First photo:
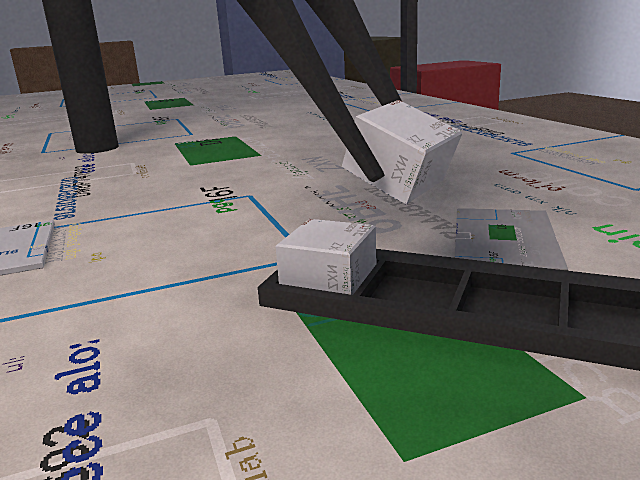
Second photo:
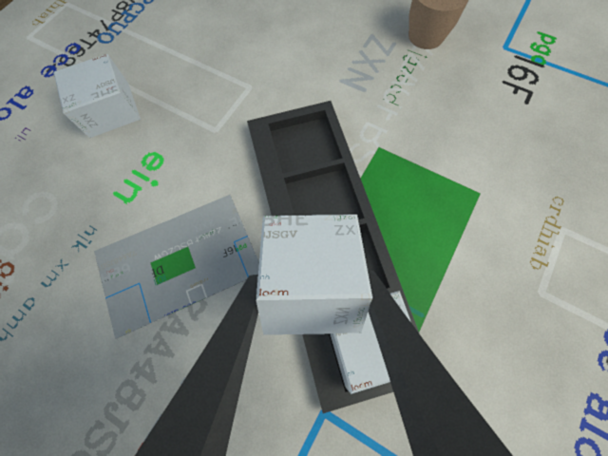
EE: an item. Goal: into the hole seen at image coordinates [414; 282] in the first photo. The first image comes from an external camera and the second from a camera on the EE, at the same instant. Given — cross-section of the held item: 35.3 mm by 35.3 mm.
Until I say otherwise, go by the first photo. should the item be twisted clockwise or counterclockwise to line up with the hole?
counterclockwise
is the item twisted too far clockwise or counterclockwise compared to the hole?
clockwise
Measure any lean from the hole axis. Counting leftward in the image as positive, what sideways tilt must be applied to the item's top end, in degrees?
18°
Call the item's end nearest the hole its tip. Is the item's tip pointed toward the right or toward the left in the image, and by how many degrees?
Toward the left, 18°
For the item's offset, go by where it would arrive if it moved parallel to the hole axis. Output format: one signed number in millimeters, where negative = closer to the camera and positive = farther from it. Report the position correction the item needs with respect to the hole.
-26.9
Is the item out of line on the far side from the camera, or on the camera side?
On the far side from the camera, 26.9 mm.
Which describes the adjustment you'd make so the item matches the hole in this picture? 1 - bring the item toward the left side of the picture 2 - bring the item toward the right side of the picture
2
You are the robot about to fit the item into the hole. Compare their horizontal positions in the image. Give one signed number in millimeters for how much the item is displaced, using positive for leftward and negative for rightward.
+9.7 mm
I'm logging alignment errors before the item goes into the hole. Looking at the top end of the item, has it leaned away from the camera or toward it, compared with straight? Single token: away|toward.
toward
